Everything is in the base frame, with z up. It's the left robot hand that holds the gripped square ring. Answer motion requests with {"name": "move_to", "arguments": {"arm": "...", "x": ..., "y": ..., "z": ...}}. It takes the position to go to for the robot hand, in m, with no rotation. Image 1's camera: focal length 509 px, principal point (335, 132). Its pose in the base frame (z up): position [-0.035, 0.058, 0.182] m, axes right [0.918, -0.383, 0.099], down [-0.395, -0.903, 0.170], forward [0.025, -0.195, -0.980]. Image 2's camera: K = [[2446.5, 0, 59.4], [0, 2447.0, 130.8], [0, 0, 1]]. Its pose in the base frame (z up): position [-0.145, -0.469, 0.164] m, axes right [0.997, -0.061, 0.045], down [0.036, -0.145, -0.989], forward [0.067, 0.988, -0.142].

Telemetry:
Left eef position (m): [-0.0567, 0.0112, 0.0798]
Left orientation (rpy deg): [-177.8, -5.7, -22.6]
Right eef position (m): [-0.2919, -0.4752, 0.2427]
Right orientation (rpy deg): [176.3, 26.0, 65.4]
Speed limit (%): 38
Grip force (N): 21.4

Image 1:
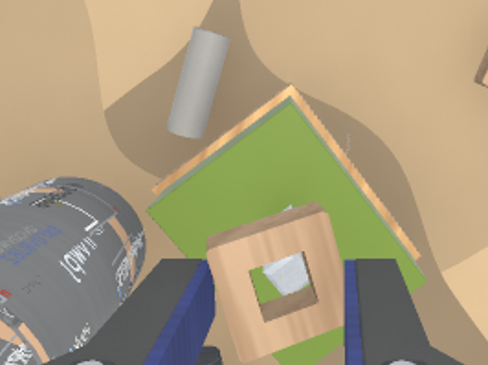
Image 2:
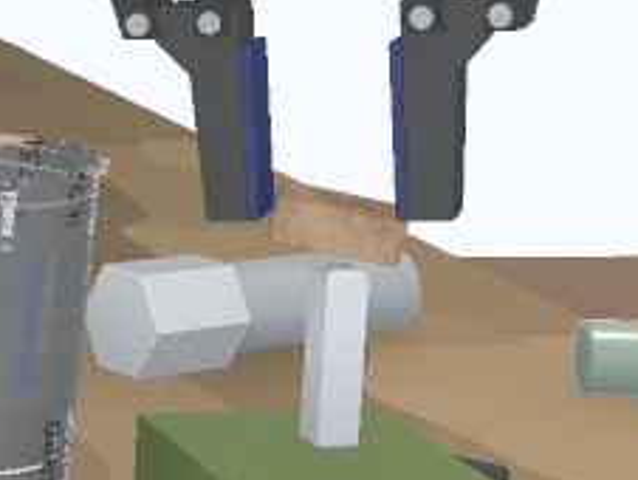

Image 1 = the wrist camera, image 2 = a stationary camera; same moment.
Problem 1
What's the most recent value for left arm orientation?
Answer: [-177.8, -5.7, -22.6]
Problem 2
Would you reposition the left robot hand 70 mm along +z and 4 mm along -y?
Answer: {"name": "move_to", "arguments": {"arm": "left", "x": -0.0567, "y": 0.0072, "z": 0.1498}}
